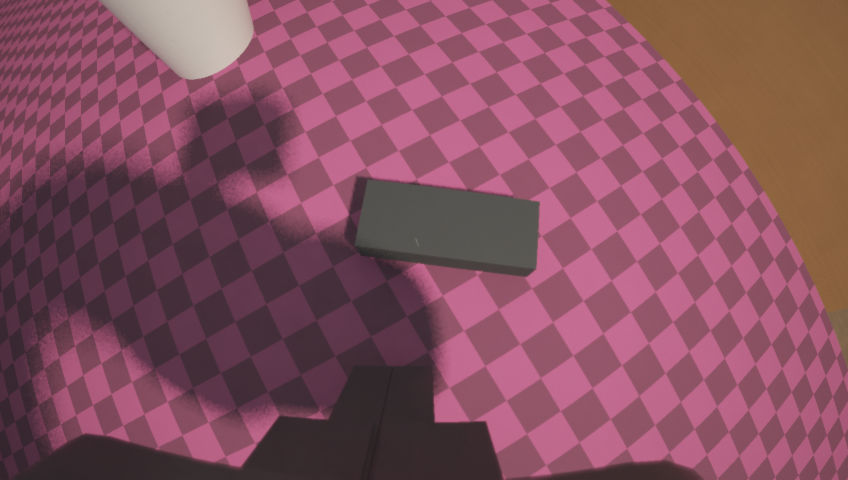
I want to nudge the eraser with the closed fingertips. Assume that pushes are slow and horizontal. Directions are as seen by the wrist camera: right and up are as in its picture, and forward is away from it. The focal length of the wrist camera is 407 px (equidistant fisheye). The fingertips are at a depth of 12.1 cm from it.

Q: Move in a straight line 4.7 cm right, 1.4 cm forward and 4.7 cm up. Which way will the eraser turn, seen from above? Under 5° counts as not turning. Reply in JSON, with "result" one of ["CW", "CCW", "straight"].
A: {"result": "CCW"}
